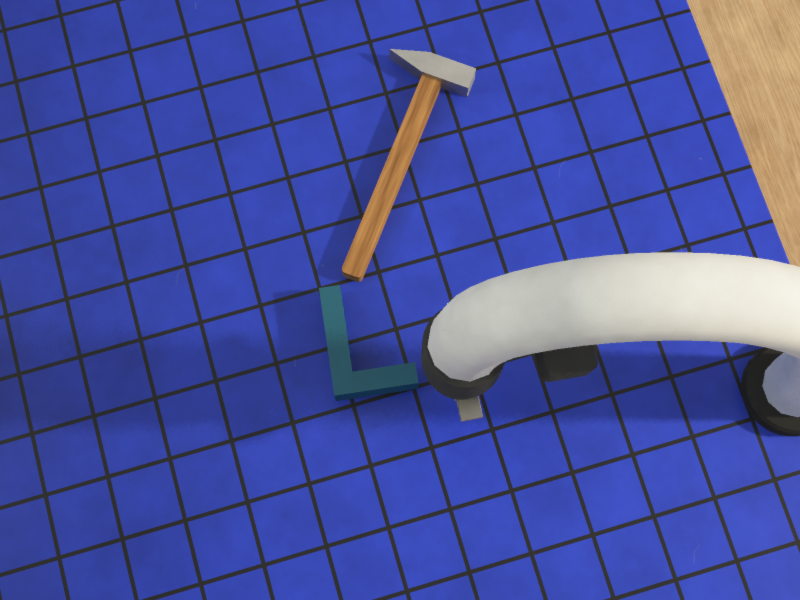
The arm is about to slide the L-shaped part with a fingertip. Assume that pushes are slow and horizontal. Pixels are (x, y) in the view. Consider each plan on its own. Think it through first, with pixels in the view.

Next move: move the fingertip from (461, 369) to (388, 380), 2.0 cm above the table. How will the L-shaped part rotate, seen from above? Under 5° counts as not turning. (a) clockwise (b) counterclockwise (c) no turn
Center of mass: (355, 356)
Looking along the push, its line passes 2.8 cm left of the center of mass.
Pushing on the left turns it clockwise.
Answer: a

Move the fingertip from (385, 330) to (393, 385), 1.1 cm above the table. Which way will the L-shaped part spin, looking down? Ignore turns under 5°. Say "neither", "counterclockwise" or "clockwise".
Center of mass: (355, 356)
Looking along the push, its line passes 3.2 cm left of the center of mass.
Pushing on the left turns it clockwise.
Answer: clockwise

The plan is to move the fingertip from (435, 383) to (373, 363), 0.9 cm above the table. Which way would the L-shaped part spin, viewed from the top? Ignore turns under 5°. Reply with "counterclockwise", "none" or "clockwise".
Center of mass: (355, 356)
The line of the push goes through the center of mass.
That leaves almost no lever to turn it.
Answer: none
